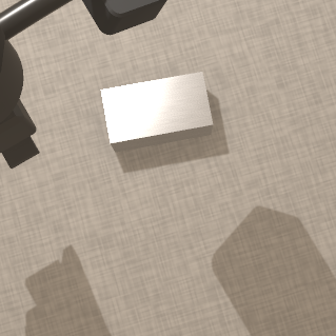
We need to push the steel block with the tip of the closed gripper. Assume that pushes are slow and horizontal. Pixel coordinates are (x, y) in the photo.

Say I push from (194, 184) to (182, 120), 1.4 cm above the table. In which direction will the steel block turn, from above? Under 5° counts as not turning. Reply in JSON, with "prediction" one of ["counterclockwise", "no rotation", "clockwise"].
{"prediction": "counterclockwise"}
